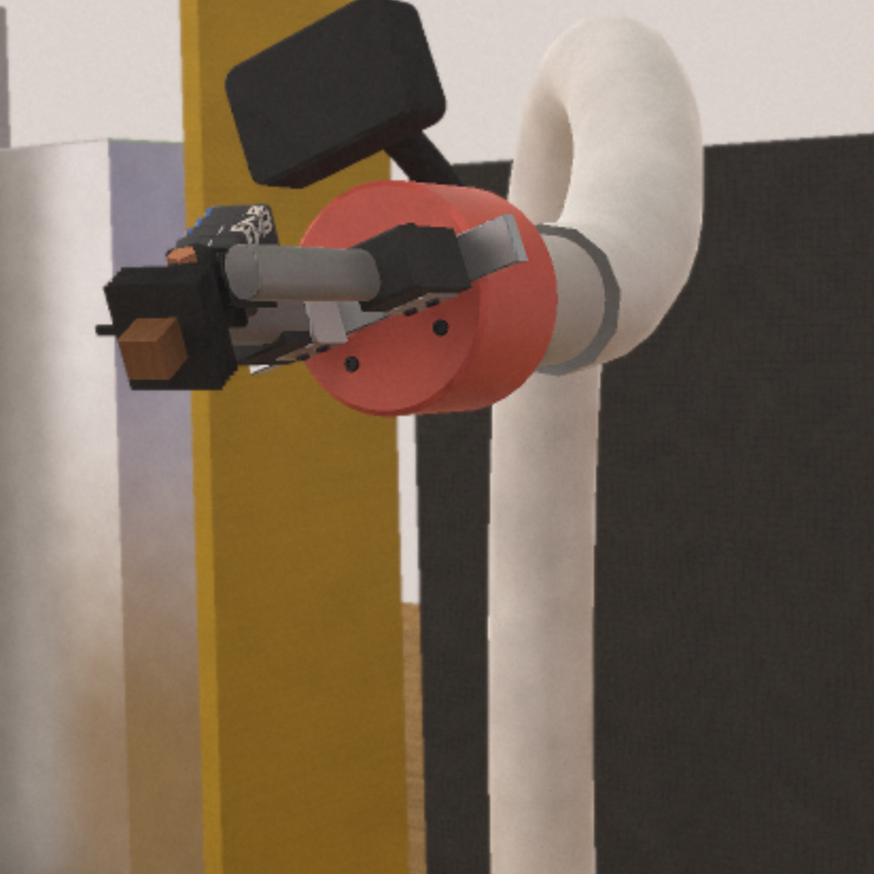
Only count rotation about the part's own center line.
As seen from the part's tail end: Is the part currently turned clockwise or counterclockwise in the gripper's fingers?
counterclockwise
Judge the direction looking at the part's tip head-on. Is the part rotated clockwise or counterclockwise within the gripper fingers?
clockwise
